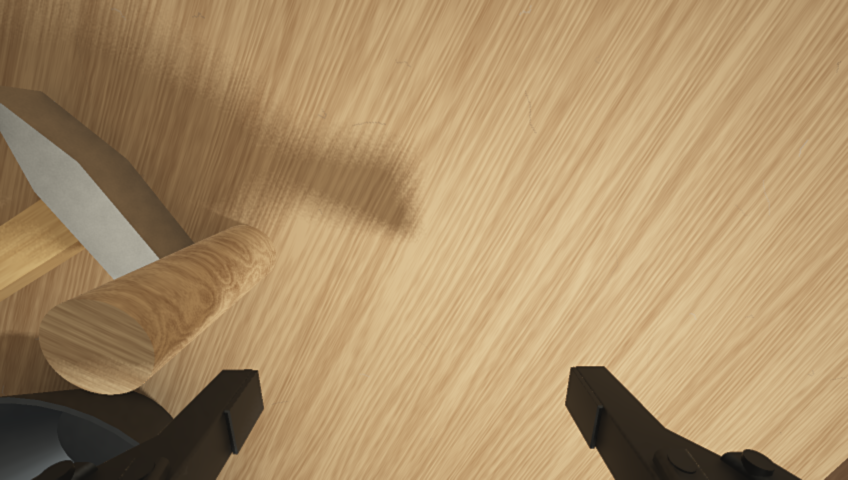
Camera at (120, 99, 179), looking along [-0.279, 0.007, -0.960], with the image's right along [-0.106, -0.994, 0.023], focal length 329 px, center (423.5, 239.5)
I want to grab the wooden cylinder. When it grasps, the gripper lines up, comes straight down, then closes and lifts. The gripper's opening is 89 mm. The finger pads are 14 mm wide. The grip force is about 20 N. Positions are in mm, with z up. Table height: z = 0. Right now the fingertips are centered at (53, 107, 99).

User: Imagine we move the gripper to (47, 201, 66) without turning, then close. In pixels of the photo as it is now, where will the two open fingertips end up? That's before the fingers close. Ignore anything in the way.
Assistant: (62, 366) and (292, 364)

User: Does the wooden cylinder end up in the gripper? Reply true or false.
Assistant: false
